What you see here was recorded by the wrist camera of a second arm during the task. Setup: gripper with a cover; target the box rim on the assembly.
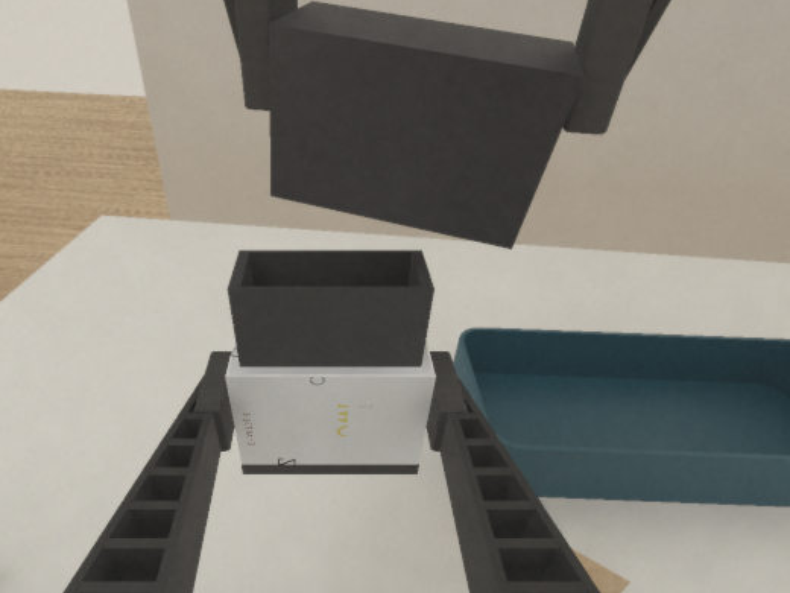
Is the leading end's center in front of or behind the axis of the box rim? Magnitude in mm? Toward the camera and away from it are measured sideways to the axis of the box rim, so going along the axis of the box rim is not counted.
7.0 mm behind

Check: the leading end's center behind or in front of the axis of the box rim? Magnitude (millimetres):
7.0 mm behind

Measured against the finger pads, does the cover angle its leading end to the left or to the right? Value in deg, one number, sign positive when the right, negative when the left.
-6.0

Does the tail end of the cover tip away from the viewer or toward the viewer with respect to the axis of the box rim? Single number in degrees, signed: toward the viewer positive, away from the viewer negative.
5.7

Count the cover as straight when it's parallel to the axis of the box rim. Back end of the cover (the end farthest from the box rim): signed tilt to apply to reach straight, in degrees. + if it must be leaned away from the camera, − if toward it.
5.7°

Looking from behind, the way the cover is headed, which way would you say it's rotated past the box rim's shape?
Clockwise.

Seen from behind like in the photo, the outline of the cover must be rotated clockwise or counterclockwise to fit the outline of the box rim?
counterclockwise

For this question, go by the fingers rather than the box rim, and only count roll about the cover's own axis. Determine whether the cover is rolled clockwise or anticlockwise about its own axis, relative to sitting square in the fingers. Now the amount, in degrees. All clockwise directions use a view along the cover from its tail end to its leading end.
0.2 degrees clockwise

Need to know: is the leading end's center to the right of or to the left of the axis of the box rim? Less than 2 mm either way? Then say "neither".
right

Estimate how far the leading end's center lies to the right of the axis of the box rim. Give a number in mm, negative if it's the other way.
14.3

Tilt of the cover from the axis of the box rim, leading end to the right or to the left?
left

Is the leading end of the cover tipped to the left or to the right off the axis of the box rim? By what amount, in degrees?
5.0 degrees left
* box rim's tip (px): (330, 268)
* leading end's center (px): (397, 197)
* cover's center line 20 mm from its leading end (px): (416, 100)
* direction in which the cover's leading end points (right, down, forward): [-0.08, 0.69, 0.72]
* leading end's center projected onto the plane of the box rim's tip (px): (391, 256)
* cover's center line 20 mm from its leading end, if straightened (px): (406, 96)
